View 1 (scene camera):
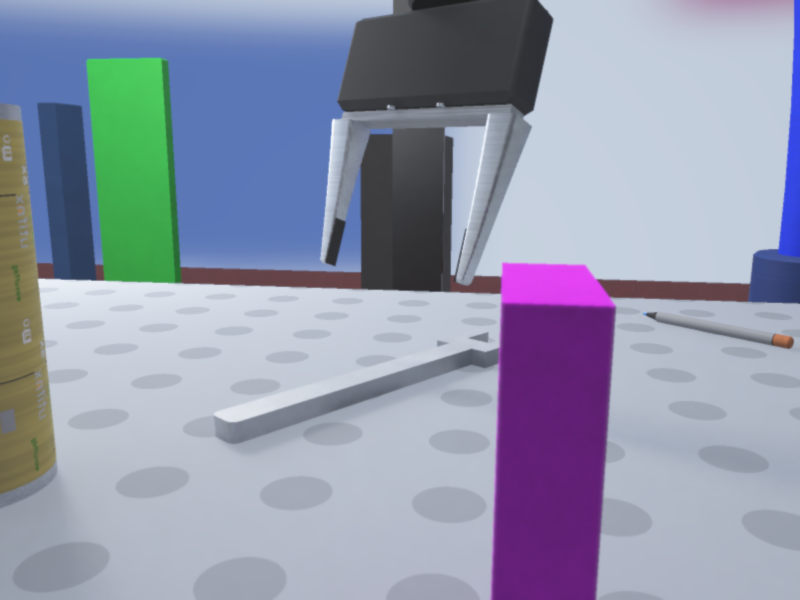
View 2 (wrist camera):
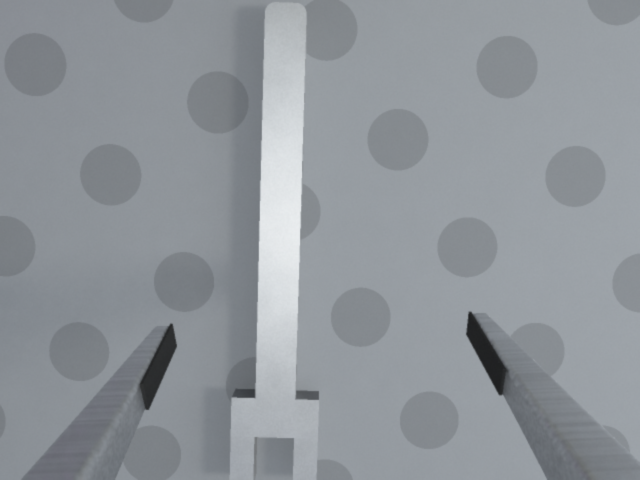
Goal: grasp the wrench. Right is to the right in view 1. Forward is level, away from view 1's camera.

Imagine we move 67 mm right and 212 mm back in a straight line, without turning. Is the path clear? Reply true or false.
true
